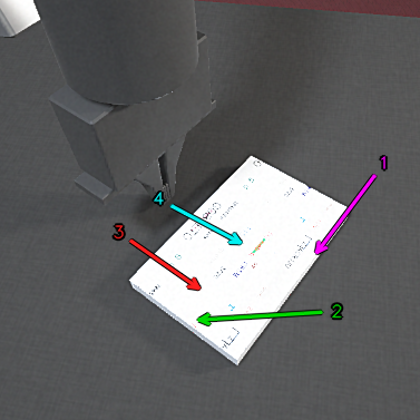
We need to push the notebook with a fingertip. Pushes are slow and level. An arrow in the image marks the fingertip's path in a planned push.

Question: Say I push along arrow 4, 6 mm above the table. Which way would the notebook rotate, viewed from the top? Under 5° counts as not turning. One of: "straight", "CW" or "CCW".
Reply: straight
